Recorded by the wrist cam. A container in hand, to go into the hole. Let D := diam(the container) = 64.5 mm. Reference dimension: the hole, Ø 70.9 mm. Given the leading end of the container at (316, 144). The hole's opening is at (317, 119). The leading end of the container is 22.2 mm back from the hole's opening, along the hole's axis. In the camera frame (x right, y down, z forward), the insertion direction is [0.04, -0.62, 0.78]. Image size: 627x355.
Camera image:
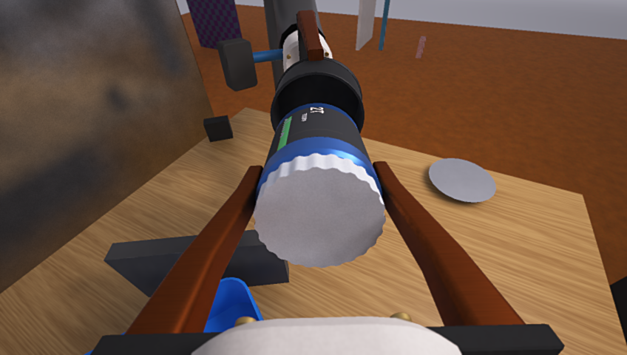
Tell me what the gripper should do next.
Swing the container's tail end 2° to the left and 8° further from the camera, pivoting on its leading end. Shift the container 9.4 mm nearer to the camera. Then guide it straight in.
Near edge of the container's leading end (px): (319, 105)
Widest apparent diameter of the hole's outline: 89 px
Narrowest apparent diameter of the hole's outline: 81 px
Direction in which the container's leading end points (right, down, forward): [-0.01, -0.51, 0.86]
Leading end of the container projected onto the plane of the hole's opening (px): (317, 130)
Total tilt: 8°
